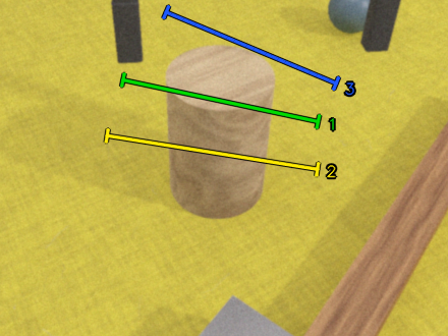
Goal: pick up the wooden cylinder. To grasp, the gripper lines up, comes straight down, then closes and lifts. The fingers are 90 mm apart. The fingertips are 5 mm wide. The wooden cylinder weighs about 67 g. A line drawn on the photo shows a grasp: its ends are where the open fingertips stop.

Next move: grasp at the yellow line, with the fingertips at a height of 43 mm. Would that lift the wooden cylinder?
No.
